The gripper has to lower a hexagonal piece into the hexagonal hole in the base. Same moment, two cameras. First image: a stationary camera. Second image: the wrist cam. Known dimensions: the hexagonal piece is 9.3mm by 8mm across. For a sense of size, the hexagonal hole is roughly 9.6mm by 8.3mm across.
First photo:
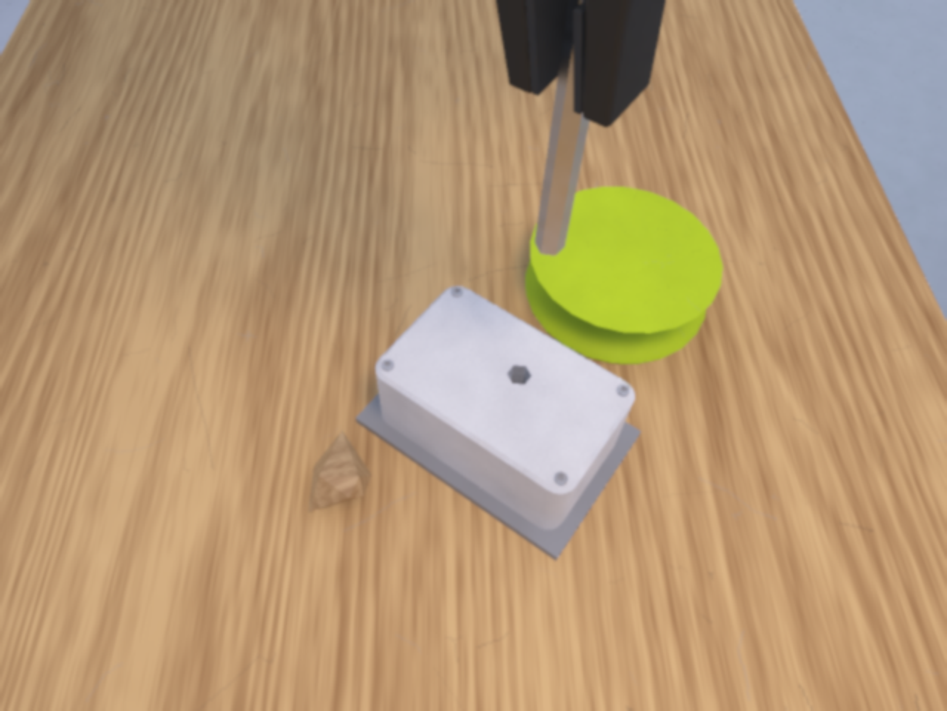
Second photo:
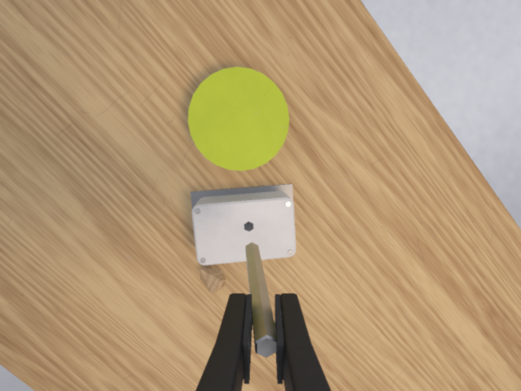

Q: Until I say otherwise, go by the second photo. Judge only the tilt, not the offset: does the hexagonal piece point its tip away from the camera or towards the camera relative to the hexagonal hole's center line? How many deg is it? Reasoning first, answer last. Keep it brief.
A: If it were straight, the hexagonal piece would be seen about 21° from end-on
It's seen about 24° from end-on
Its back end leans 24 - 21 = 3° away from the camera, so its tip points towards the camera
So: 3° towards

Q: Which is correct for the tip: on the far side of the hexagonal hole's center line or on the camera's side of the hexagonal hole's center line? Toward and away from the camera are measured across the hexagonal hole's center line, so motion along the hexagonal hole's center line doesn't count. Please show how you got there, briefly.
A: The second photo: tip at (251, 248), hexagonal hole at (248, 226)
The first photo: tip at (549, 245), hexagonal hole at (519, 374)
Let g be the gap along the axis, d the offset away from the second photo's camera, and s the offset to the right in the second photo
s ≈ 0.5 mm
In the second photo it looks 14.0 mm out along the axis: 0.28 g + 0.96 d = 14.0
In the first photo it looks 40.4 mm out along the axis: 0.53 g - 0.77 d - 0.35 s = 40.4
Solving: g = 68.7 mm, d = -5.4 mm
So: Camera's side

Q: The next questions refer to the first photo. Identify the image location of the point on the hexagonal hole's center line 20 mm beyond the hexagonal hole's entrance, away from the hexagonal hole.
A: (524, 345)

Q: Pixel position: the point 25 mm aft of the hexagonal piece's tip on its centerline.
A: (559, 188)

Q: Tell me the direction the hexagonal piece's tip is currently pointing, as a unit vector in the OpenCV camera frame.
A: [-0.02, 0.51, 0.86]

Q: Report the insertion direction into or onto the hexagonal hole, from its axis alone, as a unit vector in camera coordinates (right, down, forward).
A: [-0.03, 0.55, 0.83]

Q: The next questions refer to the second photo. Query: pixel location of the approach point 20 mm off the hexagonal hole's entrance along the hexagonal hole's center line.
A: (249, 233)

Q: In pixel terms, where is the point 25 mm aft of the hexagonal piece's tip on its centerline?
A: (254, 267)

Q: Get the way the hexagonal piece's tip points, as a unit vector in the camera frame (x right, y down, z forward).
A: [-0.10, -0.21, 0.97]

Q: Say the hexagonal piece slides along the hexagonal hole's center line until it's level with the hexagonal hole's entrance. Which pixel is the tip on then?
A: (248, 220)

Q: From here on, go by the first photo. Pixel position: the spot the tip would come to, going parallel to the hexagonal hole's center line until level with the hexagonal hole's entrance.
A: (528, 365)

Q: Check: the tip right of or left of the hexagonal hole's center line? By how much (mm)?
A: 2.7 mm right
